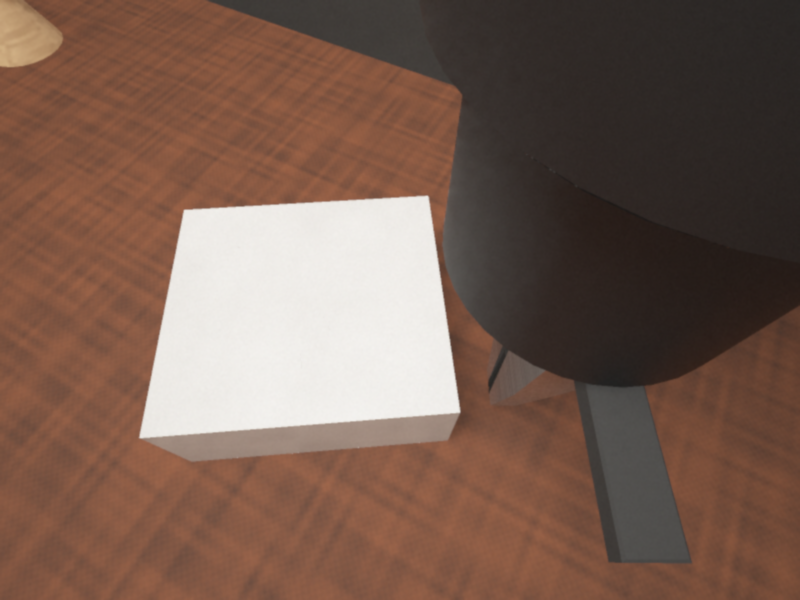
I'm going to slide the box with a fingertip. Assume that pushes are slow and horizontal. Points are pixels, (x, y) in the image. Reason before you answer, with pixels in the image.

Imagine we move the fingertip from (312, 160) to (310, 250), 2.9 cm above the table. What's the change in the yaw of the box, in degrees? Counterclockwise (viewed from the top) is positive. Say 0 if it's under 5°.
Center of mass: (314, 323)
The line of the push goes through the center of mass.
That leaves almost no lever to turn it.
Answer: 0
